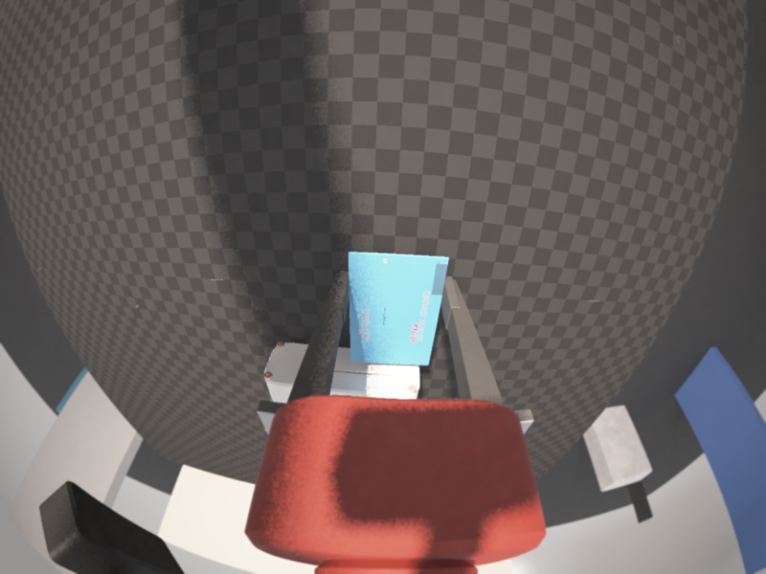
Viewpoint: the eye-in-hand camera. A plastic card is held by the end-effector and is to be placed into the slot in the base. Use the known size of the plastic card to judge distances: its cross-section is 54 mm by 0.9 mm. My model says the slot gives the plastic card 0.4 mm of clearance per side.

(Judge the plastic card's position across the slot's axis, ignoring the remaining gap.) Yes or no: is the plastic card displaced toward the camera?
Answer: No
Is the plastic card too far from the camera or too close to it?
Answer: Too far from the camera, by 3.1 mm.
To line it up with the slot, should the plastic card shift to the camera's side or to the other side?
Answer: the camera's side
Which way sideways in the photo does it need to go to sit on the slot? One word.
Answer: left
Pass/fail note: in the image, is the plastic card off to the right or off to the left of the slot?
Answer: Off to the right
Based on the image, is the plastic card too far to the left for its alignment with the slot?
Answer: No
